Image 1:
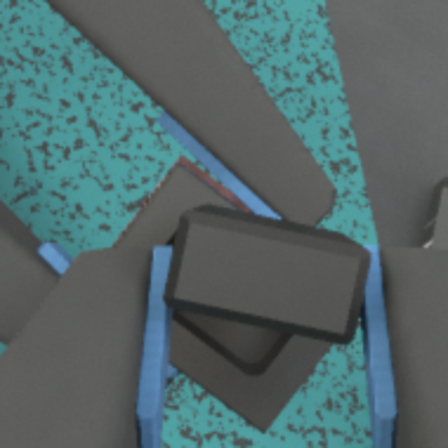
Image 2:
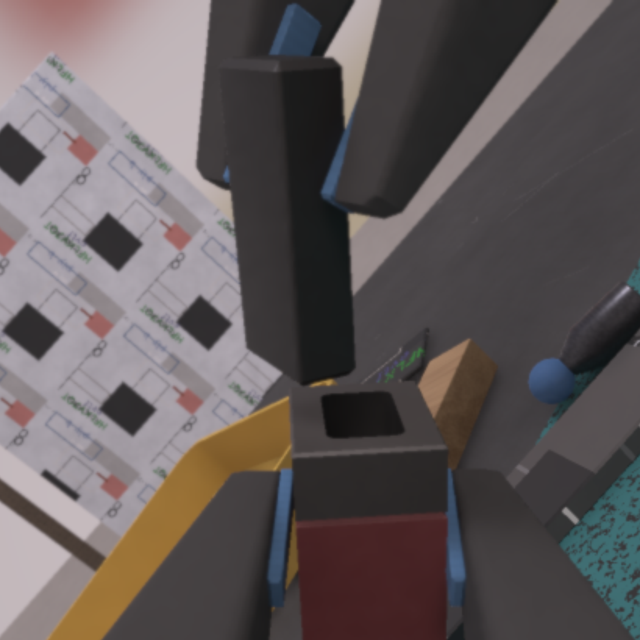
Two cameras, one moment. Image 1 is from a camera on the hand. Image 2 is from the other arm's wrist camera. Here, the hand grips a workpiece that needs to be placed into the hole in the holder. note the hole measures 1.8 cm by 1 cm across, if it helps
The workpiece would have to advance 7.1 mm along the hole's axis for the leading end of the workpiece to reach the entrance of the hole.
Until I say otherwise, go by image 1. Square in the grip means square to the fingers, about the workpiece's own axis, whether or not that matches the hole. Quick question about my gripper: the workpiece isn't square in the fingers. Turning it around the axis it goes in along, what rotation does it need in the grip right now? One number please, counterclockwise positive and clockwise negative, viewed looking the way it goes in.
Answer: 12°

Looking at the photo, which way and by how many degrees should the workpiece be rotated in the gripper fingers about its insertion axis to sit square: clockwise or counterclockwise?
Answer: counterclockwise, 12°

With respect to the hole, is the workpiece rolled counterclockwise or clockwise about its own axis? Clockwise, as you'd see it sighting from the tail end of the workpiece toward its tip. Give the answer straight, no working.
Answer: Counterclockwise

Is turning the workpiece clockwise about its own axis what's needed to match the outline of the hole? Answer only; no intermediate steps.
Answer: Yes

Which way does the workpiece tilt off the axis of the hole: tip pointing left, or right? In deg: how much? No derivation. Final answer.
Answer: 3° right

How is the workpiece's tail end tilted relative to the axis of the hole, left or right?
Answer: Left

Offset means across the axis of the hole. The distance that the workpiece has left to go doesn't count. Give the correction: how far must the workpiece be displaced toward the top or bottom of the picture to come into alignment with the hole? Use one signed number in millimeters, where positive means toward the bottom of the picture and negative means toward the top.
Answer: +6 mm

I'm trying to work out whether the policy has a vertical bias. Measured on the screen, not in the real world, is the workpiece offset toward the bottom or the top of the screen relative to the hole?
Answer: Top

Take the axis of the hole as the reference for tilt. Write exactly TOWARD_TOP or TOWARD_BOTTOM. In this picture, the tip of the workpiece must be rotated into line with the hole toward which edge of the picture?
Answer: TOWARD_TOP

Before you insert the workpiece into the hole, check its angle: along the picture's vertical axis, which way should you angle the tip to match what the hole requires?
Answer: Up

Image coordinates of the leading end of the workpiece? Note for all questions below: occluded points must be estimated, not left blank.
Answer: (266,255)

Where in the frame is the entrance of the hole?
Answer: (221,300)

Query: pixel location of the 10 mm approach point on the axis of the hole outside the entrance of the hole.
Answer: (222,314)

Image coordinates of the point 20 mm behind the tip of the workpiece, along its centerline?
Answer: (266,266)

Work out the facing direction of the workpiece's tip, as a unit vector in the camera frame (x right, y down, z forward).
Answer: [0.02, 0.00, 1.00]

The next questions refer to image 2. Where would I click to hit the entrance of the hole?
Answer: (360,413)

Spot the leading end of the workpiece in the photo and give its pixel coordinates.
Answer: (299,364)

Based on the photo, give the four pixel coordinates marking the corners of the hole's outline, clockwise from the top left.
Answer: (319,394), (390,390), (407,434), (326,439)

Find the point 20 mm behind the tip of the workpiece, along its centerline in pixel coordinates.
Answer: (288,207)

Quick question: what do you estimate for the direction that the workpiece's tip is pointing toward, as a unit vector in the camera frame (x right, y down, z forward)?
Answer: [0.04, 0.90, 0.44]

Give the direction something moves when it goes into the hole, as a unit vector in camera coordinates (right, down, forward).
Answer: [0.03, 0.93, 0.37]

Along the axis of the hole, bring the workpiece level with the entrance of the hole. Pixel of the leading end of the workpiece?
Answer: (302,415)

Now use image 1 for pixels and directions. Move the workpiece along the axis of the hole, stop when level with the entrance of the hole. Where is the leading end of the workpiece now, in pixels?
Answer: (263,248)
